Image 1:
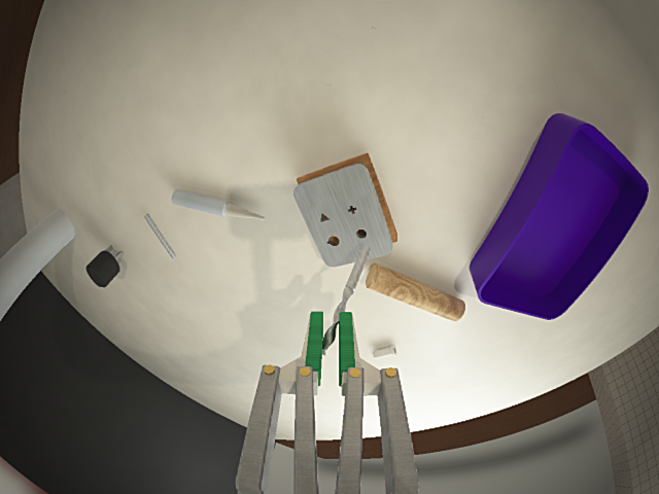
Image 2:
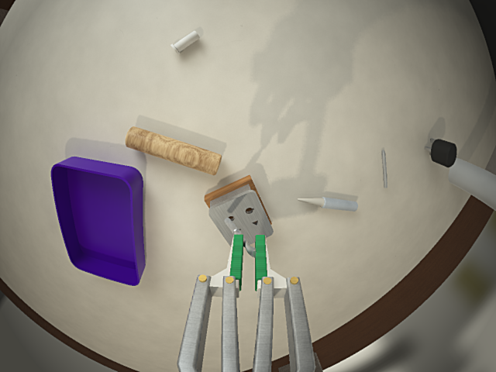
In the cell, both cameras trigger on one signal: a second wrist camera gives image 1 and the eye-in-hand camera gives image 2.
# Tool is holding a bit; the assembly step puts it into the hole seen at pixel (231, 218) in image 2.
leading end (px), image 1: (366, 247)
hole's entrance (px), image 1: (361, 233)
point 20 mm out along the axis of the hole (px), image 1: (357, 248)
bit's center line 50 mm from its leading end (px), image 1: (339, 313)
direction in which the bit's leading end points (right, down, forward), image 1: [0.36, -0.72, 0.59]
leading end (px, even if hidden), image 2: (227, 220)
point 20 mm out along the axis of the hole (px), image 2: (233, 231)
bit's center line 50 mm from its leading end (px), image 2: (243, 240)
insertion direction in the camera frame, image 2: [-0.17, -0.47, 0.86]
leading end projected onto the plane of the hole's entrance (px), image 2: (226, 215)
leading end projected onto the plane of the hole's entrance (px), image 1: (367, 241)

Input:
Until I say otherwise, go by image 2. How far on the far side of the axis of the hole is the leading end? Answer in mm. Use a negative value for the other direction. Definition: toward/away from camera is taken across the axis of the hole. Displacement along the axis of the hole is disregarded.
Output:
-5

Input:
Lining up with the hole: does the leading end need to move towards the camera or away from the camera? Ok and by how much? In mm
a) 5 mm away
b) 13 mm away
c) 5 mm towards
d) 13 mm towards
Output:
a

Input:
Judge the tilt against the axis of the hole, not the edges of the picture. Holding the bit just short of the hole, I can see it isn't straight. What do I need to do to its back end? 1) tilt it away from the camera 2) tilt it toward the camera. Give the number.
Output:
1

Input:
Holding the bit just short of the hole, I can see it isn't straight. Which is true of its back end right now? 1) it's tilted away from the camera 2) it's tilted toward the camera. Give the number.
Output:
2

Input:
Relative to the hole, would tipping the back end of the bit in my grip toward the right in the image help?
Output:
No

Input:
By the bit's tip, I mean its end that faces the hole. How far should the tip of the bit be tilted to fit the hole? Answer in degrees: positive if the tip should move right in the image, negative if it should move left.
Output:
+11°

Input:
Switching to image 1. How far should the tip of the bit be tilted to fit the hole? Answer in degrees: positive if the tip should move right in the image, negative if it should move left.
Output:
-7°

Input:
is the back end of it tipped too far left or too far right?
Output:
left
